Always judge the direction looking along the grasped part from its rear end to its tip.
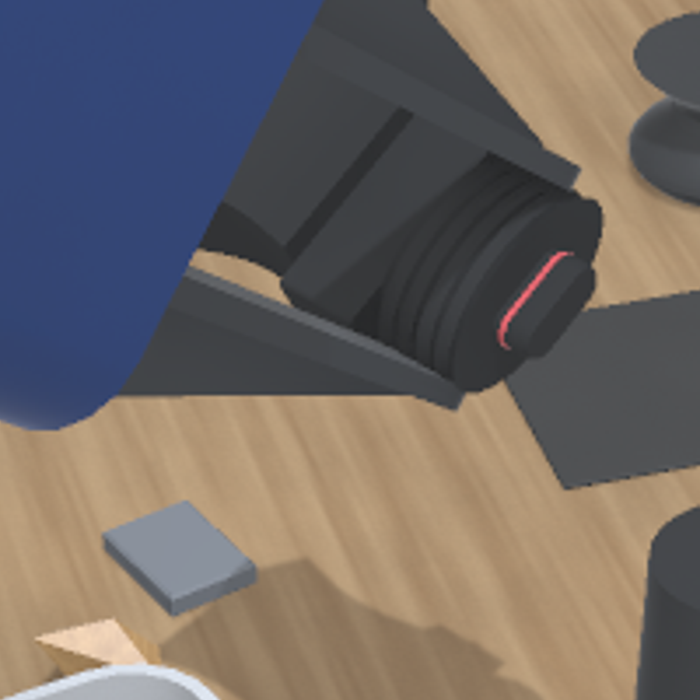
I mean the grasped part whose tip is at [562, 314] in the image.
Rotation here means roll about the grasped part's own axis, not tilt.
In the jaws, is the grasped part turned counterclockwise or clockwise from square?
counterclockwise
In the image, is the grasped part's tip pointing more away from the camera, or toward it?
toward
